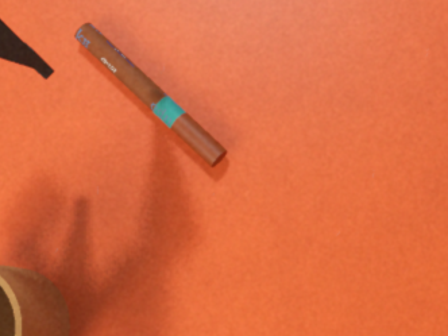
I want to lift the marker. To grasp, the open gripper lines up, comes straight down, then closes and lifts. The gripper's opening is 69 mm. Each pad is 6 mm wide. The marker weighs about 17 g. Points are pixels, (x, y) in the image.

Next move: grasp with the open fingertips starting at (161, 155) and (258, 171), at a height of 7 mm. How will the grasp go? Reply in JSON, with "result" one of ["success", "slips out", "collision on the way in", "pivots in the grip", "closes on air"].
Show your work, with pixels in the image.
Way in: clear.
The fingers overlap it by 9 mm from their tips.
They meet a corner or a slope.
That's too steep for friction to hold.
Answer: {"result": "slips out"}
